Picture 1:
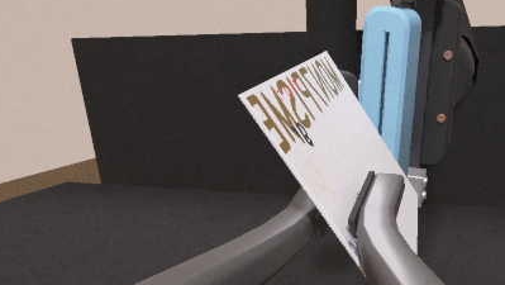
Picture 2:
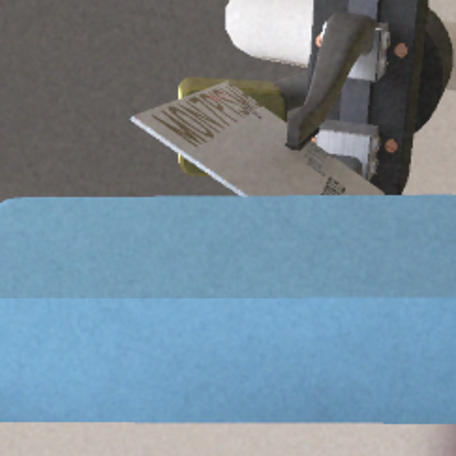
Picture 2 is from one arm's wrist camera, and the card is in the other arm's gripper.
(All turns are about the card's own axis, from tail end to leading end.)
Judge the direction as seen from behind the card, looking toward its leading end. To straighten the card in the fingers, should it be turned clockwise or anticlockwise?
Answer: Clockwise
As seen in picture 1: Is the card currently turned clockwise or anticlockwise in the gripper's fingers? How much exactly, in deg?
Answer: 30 deg anticlockwise
